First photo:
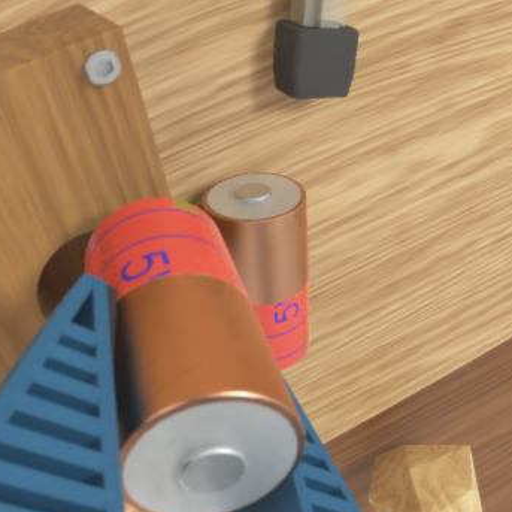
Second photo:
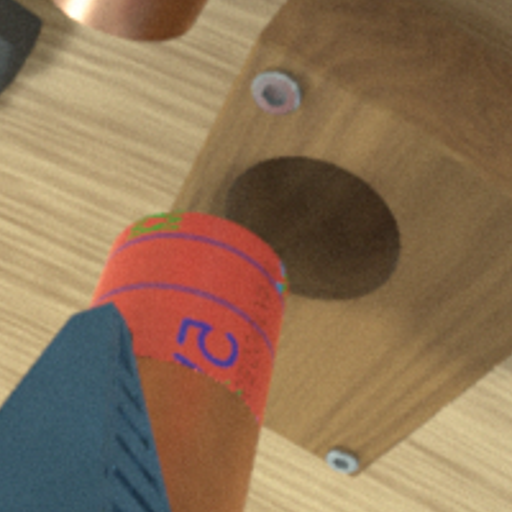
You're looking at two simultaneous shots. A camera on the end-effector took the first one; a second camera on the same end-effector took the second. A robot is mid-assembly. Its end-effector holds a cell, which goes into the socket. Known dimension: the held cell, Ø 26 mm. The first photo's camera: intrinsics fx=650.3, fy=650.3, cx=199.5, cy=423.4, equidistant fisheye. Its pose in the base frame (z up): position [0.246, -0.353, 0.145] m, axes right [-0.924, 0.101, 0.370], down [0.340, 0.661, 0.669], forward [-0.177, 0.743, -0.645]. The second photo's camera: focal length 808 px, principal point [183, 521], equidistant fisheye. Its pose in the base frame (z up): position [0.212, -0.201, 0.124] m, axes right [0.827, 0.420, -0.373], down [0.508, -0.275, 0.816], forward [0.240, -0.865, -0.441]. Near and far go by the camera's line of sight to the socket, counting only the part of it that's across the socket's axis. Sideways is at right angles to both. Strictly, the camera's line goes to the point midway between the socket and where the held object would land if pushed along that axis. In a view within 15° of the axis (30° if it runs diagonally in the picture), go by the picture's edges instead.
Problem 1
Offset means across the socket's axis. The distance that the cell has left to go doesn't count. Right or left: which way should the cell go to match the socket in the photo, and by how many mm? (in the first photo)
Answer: Left, 11.9 mm

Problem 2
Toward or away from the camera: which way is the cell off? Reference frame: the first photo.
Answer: Toward the camera

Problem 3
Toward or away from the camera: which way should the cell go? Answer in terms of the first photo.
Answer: Away from the camera

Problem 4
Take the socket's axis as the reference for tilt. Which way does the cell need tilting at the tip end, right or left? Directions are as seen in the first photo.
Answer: Left
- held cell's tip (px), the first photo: [154, 258]
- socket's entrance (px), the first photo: [100, 286]
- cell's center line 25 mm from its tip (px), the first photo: [178, 343]
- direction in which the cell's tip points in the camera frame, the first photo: [-0.20, -0.73, 0.66]
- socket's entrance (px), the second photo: [310, 232]
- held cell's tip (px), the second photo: [198, 275]
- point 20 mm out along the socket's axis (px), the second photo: [267, 325]
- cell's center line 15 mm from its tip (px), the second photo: [175, 358]
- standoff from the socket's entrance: 10.7 mm
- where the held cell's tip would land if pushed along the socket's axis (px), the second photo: [224, 231]
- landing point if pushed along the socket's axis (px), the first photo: [137, 232]
